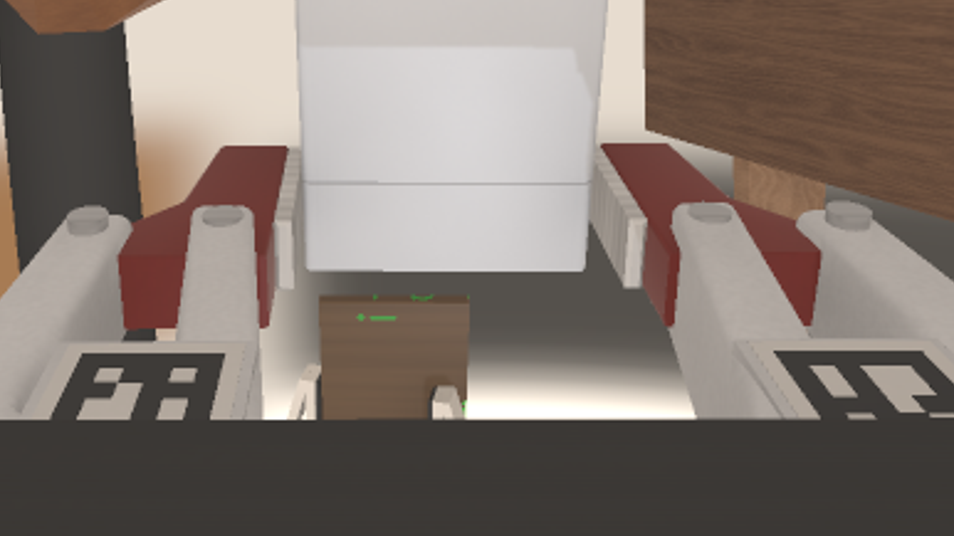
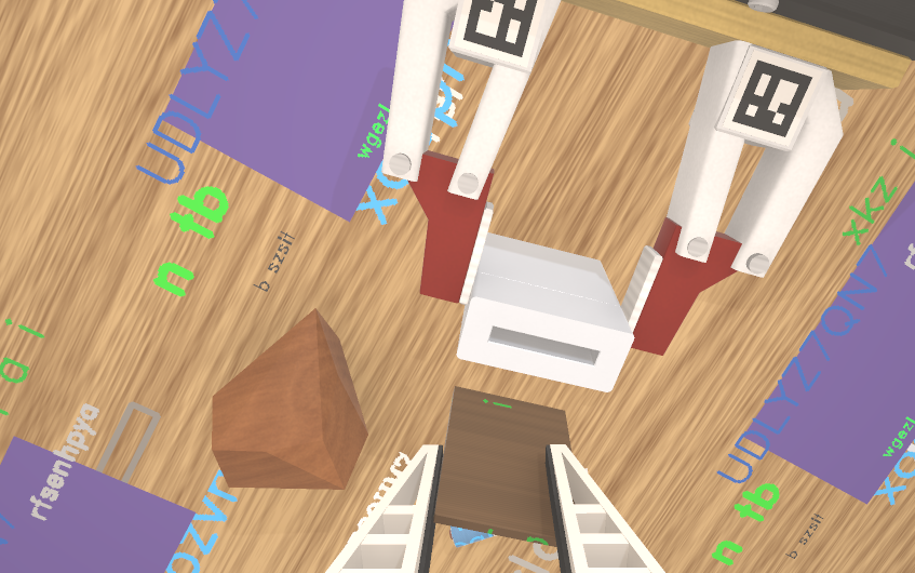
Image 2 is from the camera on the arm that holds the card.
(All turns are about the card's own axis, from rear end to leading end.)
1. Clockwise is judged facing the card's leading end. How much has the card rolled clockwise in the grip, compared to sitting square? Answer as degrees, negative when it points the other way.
-15
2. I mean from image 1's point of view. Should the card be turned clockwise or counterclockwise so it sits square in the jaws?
Clockwise
